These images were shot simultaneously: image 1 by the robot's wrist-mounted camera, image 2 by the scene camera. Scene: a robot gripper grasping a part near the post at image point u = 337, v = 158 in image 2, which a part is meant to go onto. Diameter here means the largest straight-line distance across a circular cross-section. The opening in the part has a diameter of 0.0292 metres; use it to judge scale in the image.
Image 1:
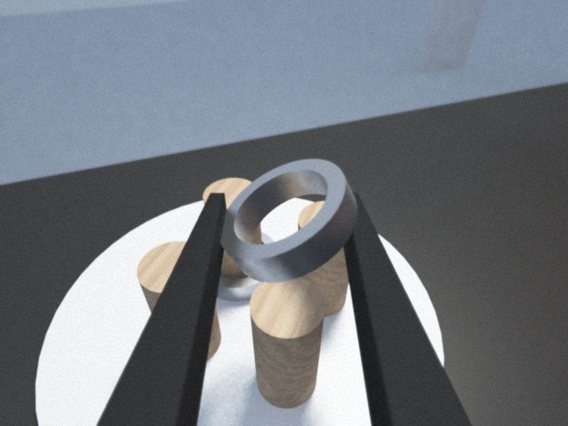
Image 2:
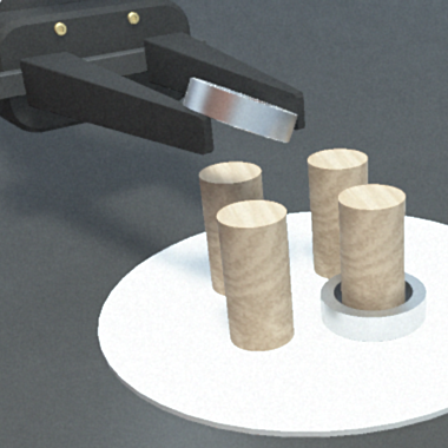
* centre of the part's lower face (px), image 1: (294, 228)
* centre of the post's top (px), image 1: (172, 265)
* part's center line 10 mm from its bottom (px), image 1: (279, 204)
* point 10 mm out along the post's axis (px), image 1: (166, 244)
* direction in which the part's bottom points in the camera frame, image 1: [0.44, 0.69, 0.57]
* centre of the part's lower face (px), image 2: (236, 124)
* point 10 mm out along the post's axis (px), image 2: (336, 133)
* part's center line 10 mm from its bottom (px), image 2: (245, 96)
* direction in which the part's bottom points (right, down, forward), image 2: [-0.33, 0.92, 0.19]
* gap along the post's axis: 21.6 mm
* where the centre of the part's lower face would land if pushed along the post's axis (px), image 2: (241, 181)
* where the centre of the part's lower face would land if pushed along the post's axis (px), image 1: (293, 276)
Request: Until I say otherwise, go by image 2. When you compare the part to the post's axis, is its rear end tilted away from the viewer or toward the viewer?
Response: away
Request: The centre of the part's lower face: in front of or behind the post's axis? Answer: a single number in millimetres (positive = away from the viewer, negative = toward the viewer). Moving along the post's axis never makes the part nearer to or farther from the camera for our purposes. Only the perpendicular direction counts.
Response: -19.3
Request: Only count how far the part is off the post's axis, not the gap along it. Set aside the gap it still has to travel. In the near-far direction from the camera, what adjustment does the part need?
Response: Move it farther from the camera.
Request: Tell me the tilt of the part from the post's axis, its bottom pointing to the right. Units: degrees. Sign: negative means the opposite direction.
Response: -22
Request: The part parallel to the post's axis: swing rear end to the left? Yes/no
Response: yes
